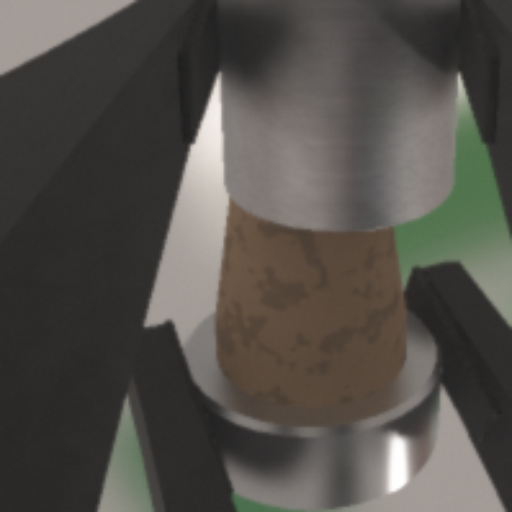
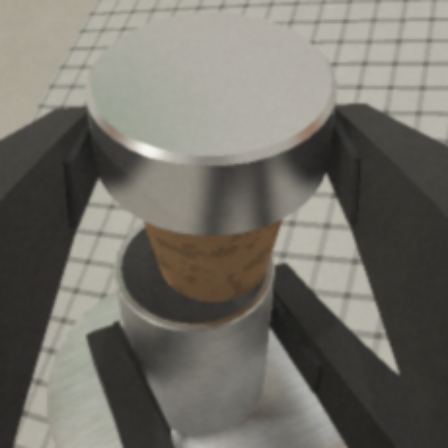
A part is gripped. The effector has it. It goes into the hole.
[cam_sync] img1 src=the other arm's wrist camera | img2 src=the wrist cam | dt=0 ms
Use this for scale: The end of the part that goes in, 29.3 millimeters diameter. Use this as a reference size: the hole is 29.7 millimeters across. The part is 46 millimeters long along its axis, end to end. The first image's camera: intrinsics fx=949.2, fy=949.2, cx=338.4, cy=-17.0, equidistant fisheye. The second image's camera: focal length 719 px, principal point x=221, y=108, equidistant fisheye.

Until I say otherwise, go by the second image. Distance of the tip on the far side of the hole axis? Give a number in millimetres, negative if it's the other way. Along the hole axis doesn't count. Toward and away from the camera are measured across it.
1

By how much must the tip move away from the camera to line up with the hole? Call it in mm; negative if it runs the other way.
-1
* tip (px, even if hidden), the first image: x=308, y=182
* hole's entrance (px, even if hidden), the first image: x=338, y=180
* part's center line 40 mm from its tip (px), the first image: x=312, y=401
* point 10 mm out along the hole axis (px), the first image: x=338, y=240
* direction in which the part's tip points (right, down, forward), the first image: [0.00, -0.97, -0.23]
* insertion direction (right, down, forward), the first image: [0.00, -0.97, -0.23]
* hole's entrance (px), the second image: x=193, y=264
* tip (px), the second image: x=213, y=257
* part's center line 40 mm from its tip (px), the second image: x=211, y=104
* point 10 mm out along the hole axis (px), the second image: x=192, y=231
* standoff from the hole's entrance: 0 mm
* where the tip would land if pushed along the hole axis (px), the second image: x=213, y=258
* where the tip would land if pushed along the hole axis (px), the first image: x=308, y=181
